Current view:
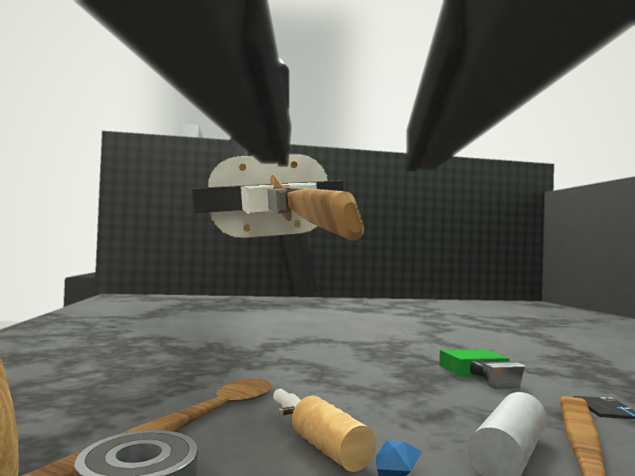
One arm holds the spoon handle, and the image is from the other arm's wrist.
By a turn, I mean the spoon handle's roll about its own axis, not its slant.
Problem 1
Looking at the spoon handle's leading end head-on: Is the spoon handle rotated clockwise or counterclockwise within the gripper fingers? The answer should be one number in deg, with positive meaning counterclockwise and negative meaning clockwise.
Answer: +16
